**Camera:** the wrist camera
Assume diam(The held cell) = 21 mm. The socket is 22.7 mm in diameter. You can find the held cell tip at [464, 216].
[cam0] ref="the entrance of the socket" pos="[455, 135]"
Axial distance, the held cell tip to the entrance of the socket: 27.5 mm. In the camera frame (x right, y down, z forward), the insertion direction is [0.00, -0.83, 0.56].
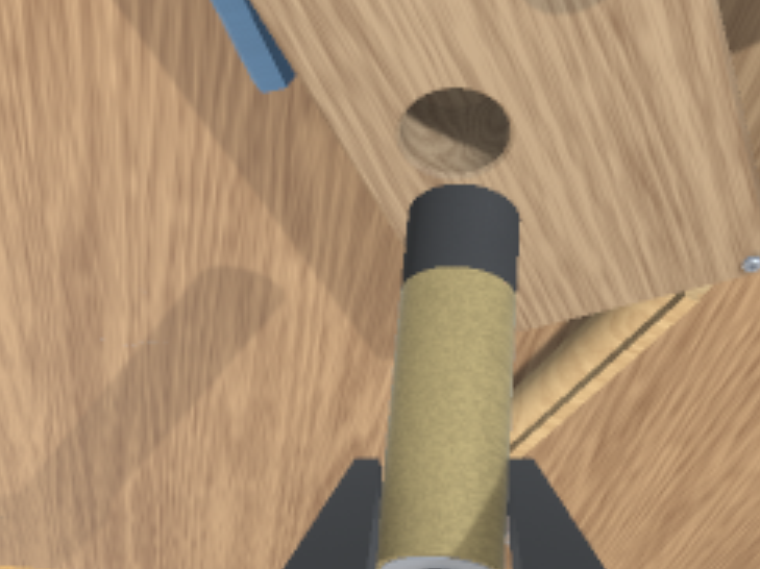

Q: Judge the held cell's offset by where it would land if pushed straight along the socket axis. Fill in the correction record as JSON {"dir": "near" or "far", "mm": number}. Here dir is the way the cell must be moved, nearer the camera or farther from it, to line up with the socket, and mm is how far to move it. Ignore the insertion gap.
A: {"dir": "far", "mm": 4.7}
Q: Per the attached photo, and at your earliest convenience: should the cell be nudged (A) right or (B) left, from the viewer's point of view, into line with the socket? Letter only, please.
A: B
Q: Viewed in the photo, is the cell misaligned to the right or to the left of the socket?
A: Right
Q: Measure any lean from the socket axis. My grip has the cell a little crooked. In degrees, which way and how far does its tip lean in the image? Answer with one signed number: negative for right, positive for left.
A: -4°
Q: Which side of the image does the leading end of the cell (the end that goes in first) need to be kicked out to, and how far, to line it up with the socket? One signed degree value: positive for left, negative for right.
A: 4°
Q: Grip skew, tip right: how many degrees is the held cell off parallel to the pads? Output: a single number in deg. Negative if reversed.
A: +4
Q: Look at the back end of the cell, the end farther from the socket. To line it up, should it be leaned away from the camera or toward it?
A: Toward it
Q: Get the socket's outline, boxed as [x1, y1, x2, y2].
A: [399, 90, 510, 176]
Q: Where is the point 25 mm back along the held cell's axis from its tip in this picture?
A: [455, 332]
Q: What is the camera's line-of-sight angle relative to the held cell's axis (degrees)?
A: 55
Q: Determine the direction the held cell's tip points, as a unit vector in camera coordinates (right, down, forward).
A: [0.07, -0.90, 0.42]
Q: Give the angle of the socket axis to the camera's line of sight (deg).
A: 42
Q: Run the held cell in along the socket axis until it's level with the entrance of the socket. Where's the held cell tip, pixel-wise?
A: [462, 117]
